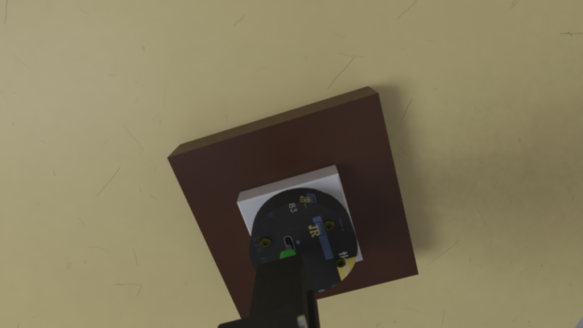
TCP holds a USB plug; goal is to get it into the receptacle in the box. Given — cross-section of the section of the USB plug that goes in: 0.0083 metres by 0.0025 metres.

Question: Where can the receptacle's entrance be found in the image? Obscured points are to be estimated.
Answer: (289, 244)

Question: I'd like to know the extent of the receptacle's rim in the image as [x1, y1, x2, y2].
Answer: [284, 236, 294, 251]

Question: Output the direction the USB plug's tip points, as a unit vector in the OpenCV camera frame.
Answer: [0.04, -0.34, 0.94]

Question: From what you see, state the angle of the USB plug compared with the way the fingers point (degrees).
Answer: 2°

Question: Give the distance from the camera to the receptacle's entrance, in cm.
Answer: 18.0 cm

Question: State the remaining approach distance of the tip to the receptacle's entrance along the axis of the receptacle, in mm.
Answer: 3.1 mm

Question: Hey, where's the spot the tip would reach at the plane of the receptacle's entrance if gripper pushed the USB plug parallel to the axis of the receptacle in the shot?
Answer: (290, 247)

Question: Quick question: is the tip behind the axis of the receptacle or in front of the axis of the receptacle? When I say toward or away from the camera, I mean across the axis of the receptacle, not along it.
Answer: behind

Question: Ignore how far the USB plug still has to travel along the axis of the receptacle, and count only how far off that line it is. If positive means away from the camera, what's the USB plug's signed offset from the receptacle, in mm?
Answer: +2.0 mm

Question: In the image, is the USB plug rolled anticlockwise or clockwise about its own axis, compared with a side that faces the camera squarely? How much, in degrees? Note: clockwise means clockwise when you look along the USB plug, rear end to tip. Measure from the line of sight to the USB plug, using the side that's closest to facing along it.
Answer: anticlockwise, 20°

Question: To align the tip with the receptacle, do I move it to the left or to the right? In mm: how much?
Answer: left, 0.6 mm

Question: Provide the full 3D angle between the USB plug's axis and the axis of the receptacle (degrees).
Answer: 2°
